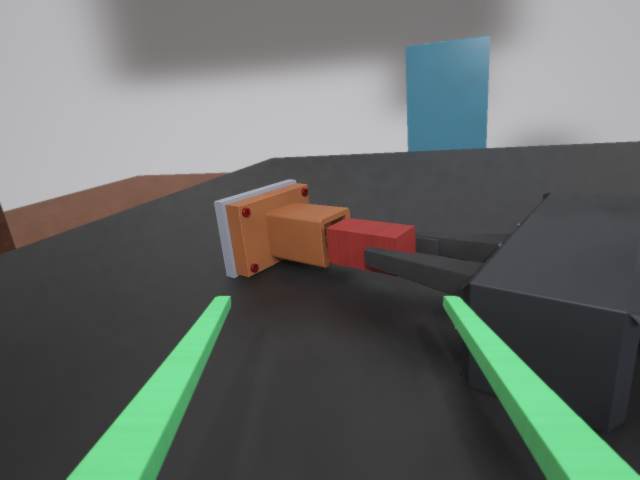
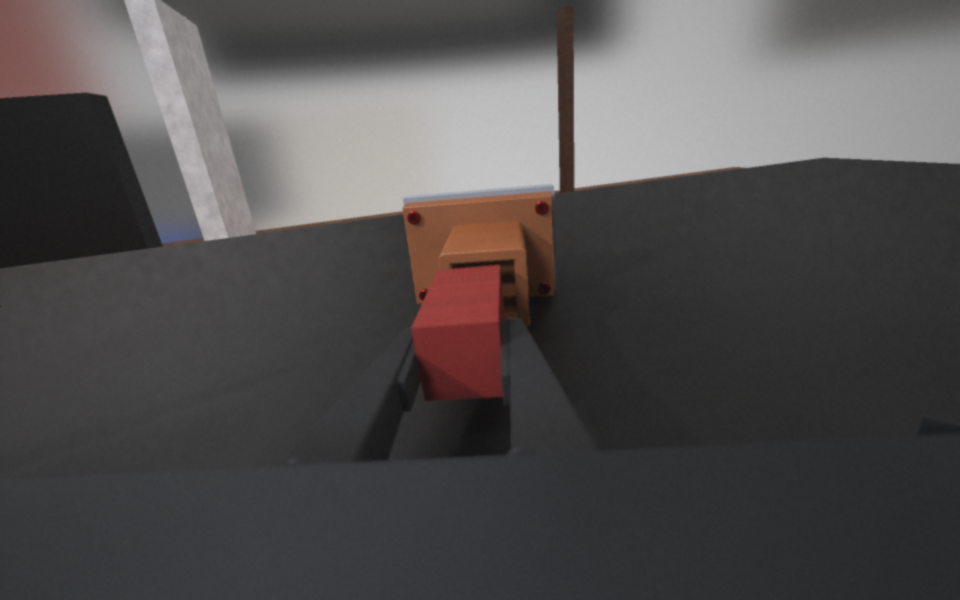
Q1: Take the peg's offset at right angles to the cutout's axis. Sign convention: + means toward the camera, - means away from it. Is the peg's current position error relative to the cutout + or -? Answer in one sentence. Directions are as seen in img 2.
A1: The error is -.
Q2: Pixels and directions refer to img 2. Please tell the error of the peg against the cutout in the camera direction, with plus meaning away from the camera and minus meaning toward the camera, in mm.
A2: +1 mm
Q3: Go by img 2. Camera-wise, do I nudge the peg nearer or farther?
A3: nearer
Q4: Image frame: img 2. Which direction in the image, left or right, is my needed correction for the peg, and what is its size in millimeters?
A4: Right, 5 mm
